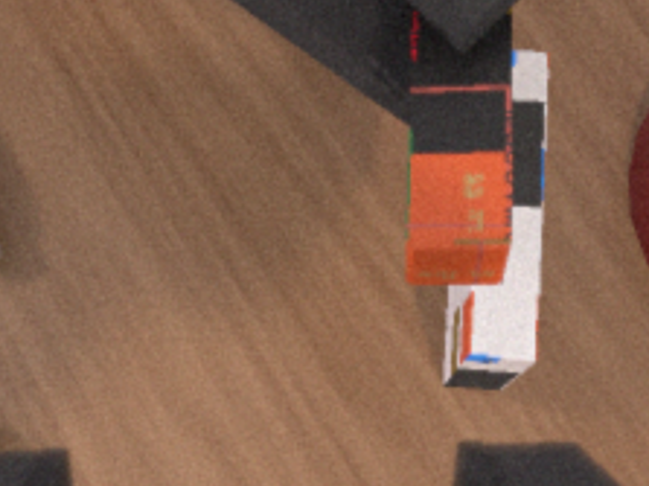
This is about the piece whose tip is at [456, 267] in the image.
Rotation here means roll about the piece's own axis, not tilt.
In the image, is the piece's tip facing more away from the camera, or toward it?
toward

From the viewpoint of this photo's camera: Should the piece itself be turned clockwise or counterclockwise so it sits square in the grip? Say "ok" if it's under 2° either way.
clockwise

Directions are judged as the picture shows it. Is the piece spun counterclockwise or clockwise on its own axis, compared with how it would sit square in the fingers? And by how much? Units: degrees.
counterclockwise, 17°

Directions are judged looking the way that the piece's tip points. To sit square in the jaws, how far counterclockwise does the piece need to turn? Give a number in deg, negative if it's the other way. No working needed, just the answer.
17

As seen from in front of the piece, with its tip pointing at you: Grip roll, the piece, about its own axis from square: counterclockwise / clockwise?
counterclockwise
